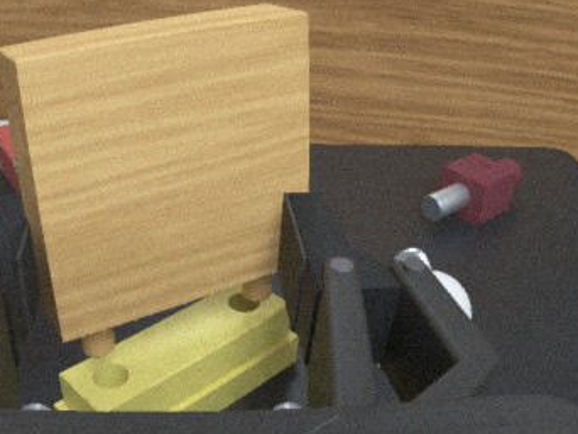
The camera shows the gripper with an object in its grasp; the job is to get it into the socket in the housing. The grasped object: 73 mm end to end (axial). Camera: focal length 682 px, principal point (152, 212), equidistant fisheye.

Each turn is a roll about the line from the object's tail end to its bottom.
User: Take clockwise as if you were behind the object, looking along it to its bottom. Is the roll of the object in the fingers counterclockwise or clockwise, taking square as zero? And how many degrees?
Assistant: counterclockwise, 25 degrees
